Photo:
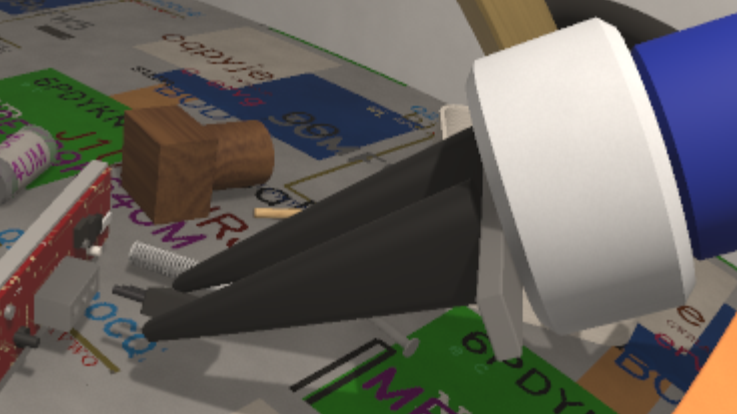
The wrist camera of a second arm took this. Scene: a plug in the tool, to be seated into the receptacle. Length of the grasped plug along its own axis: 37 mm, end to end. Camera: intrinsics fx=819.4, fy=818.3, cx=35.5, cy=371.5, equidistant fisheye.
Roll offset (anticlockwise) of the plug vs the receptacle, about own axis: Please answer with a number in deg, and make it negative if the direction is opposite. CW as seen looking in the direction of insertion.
-32
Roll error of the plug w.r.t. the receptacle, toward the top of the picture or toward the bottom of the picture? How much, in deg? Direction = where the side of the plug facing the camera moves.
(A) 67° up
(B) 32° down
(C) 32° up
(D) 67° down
C
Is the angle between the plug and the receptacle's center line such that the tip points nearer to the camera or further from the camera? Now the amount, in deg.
Further, 4°
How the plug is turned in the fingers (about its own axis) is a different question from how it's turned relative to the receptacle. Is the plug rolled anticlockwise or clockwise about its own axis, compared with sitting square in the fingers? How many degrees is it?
Clockwise, 32°
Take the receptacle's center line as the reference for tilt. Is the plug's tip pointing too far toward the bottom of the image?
No
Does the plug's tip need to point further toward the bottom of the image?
Yes
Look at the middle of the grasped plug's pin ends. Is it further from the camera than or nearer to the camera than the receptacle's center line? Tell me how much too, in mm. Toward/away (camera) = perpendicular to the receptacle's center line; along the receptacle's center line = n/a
Unclear from this view: probably between 5.0 mm nearer and 6.0 mm further. I'd look again from closer, or from another side.
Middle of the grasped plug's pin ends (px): (122, 289)
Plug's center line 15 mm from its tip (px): (162, 302)
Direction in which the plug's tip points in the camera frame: [-0.87, -0.32, 0.38]
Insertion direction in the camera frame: [-0.91, -0.27, 0.32]
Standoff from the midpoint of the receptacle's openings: 12.6 mm
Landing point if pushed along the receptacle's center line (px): (87, 280)
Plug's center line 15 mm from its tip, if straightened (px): (164, 300)
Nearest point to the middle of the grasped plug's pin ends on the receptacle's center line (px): (119, 306)
